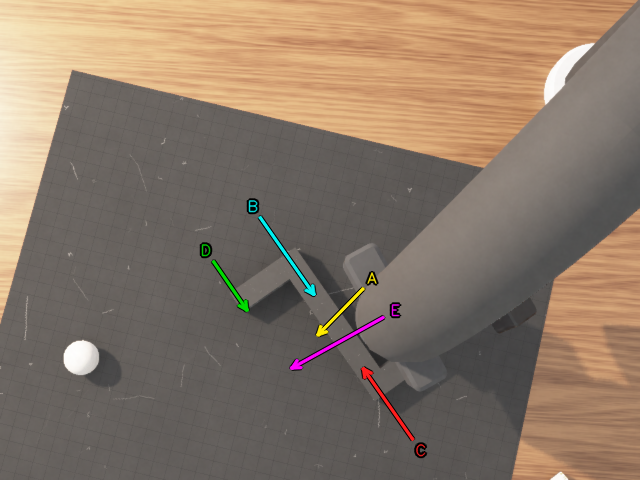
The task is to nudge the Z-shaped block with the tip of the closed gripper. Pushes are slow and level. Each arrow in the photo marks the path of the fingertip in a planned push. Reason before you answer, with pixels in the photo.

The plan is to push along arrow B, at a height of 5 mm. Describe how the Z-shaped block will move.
Center of mass: (334, 323)
Path: (260, 217) to (313, 294)
The line of the push goes through the center of mass.
That leaves almost no lever to turn it.
Answer: It slides along with almost no turn.
